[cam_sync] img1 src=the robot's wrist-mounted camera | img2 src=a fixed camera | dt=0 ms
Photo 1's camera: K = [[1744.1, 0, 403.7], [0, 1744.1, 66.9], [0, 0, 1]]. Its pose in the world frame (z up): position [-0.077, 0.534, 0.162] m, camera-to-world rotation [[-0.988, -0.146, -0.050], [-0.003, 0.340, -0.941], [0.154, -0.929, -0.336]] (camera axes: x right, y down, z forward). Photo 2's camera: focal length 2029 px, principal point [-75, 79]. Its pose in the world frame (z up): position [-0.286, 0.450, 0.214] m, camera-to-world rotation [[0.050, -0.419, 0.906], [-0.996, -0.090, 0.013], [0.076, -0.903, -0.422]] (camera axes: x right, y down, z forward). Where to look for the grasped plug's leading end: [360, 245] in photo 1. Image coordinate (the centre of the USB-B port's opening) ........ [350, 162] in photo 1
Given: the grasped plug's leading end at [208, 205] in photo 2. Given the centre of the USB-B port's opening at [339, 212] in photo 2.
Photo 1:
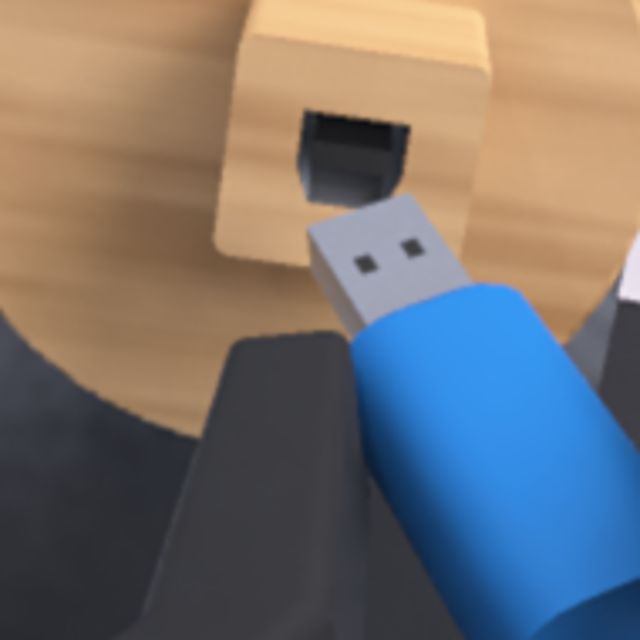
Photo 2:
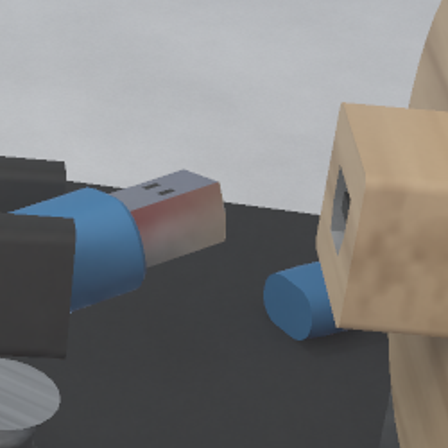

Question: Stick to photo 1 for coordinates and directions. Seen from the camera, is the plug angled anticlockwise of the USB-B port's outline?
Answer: Yes
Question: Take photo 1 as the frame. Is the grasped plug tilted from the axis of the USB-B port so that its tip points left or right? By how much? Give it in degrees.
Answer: 26 deg left
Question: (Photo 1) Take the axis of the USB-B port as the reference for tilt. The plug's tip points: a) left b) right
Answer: a
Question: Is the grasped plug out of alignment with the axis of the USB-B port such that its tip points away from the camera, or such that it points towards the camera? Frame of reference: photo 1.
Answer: Towards
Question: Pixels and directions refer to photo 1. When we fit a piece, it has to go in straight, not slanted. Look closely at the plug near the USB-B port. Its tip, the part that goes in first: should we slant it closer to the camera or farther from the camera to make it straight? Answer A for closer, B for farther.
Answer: B
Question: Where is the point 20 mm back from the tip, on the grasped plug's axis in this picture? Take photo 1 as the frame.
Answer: [483, 434]
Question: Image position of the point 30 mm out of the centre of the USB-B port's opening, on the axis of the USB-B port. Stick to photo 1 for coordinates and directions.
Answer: [335, 345]
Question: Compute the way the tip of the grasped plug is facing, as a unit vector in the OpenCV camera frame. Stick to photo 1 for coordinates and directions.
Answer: [-0.41, -0.53, 0.74]
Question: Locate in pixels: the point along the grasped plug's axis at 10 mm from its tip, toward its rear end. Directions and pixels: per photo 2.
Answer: [131, 231]
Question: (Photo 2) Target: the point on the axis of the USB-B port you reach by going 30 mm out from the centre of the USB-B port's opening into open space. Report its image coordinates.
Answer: [76, 189]
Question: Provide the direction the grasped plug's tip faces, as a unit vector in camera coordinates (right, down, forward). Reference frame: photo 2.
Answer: [0.91, -0.27, 0.32]
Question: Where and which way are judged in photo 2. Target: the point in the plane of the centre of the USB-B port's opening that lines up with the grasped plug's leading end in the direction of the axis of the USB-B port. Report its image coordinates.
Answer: [341, 217]
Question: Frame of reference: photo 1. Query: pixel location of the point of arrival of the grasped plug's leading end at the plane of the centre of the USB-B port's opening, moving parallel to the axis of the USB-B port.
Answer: [365, 163]
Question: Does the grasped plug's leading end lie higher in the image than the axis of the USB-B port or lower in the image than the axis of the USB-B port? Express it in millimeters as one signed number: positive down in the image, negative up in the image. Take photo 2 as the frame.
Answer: +0.5
